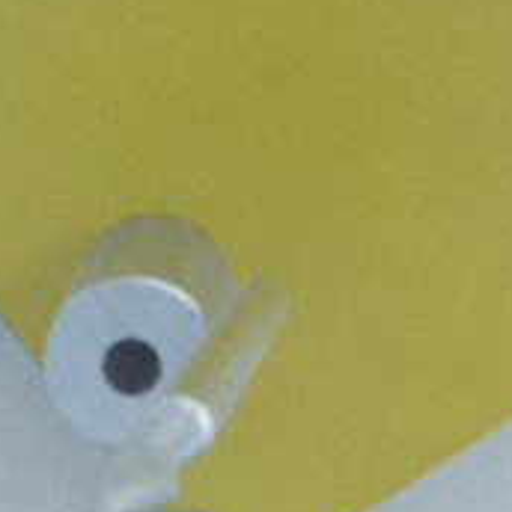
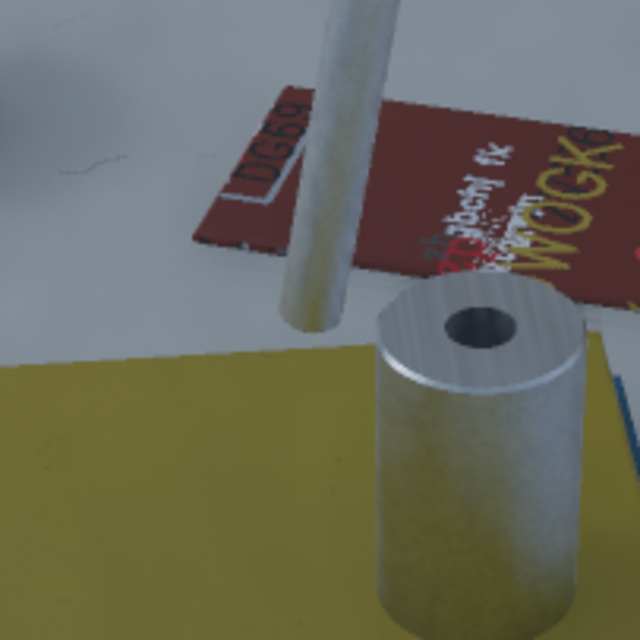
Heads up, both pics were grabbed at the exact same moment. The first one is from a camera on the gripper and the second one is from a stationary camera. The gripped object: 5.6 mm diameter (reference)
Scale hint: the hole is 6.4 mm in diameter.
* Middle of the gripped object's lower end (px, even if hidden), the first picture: (262, 301)
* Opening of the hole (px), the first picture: (131, 367)
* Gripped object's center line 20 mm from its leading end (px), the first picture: (218, 366)
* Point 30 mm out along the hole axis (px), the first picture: (98, 483)
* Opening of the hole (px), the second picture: (480, 327)
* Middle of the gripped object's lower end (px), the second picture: (309, 316)
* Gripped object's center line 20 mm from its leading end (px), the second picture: (341, 133)
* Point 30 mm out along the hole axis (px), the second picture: (486, 22)
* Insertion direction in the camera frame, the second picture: [0.03, 0.77, 0.63]
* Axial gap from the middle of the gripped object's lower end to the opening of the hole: 1 mm
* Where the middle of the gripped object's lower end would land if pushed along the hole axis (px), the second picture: (309, 322)
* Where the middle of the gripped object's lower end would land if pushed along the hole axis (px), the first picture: (262, 299)
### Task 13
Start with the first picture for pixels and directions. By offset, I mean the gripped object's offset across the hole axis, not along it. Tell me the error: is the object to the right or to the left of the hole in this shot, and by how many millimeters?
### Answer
To the right, 12 millimeters
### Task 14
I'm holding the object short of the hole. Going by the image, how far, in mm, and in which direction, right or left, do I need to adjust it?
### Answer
12 mm, left
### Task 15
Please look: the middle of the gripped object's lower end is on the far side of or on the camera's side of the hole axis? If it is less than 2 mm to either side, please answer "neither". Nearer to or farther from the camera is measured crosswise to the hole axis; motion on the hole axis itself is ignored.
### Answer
Camera's side
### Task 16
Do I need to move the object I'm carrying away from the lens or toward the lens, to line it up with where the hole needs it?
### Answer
I need to move it away from the lens.
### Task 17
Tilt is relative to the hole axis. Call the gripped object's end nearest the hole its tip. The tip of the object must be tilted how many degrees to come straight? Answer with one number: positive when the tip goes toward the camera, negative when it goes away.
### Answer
-2.0°
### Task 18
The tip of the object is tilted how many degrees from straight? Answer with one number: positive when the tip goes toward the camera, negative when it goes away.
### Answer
+2.0°
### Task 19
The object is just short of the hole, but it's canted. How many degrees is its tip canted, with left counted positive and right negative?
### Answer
-10.2°
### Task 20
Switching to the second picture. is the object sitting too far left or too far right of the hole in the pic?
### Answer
too far left
